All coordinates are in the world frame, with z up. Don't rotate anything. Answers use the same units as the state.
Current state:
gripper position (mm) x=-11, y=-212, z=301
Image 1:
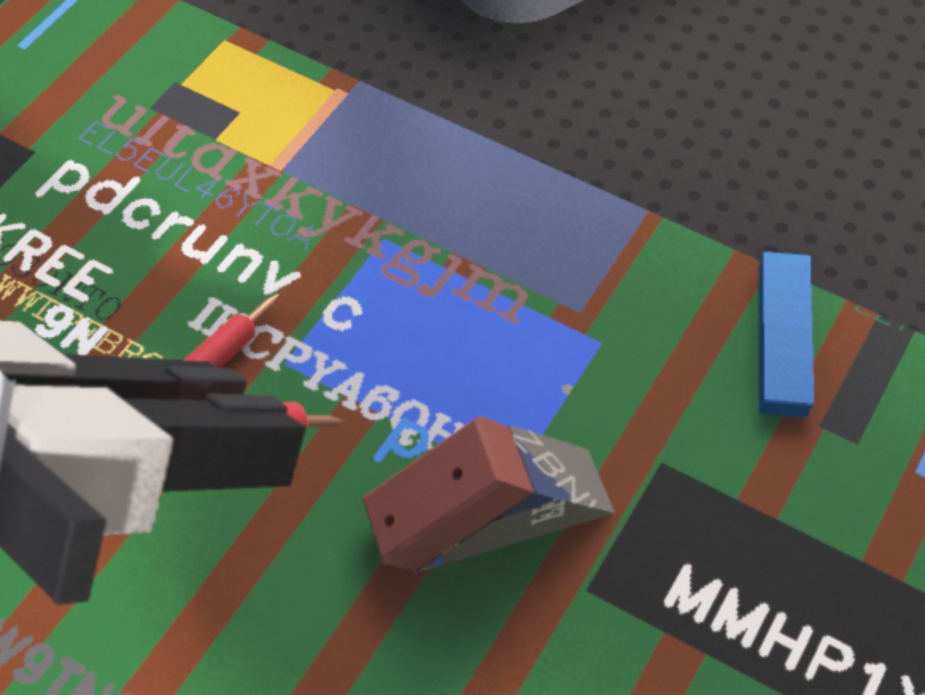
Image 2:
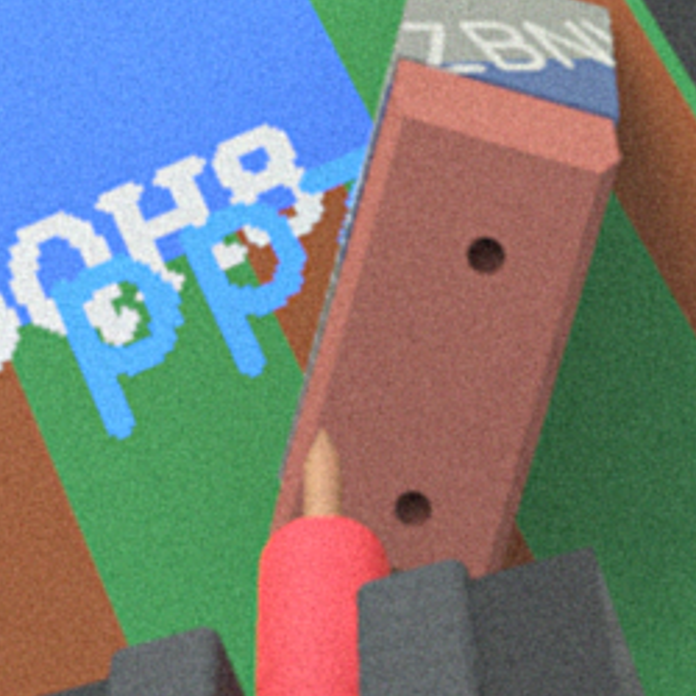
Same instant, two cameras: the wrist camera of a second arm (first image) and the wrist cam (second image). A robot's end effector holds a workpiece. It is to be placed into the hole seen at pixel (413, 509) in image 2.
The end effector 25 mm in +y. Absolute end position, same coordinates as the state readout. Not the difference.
x=-11, y=-187, z=301
